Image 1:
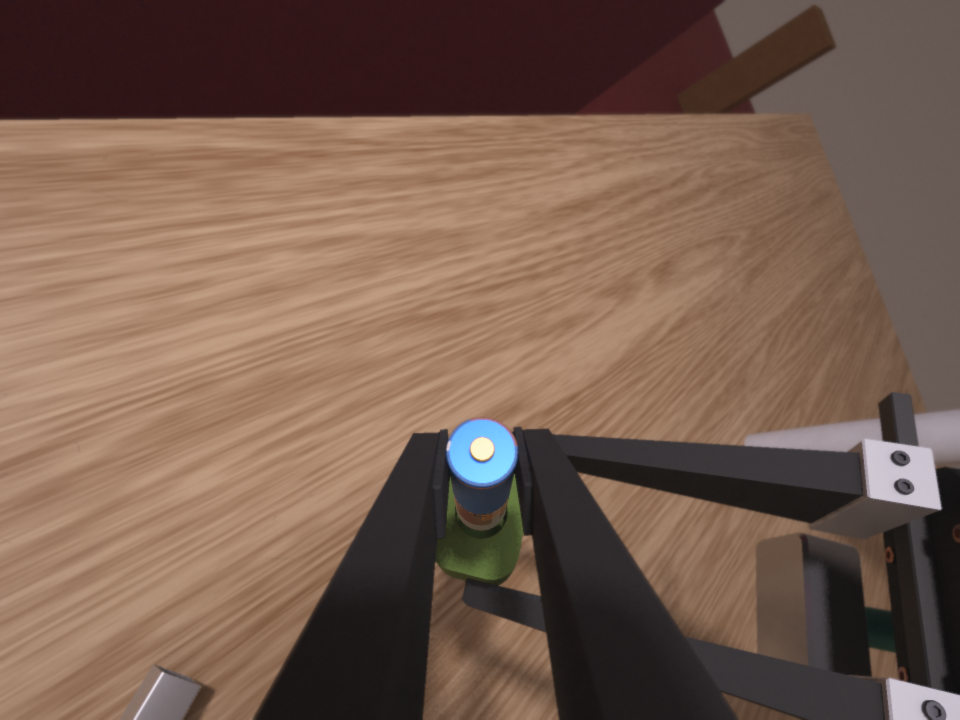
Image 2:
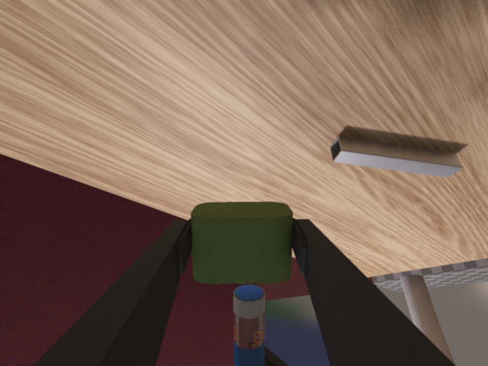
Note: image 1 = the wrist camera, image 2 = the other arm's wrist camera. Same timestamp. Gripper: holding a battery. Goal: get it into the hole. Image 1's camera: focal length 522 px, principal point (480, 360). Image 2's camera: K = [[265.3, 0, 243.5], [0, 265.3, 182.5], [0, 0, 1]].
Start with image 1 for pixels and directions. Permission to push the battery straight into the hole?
Yes. It's lined up and straight, so push it straight in.
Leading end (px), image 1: (481, 504)
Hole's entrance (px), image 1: (481, 511)
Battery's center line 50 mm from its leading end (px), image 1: (482, 450)
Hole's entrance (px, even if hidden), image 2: (248, 267)
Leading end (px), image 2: (249, 292)
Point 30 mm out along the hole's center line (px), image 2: (248, 328)
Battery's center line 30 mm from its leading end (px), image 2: (249, 351)
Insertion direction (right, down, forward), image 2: [-0.01, -0.99, -0.15]
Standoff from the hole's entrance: 12 mm
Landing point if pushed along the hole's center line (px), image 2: (249, 267)
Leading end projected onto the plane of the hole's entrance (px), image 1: (481, 512)
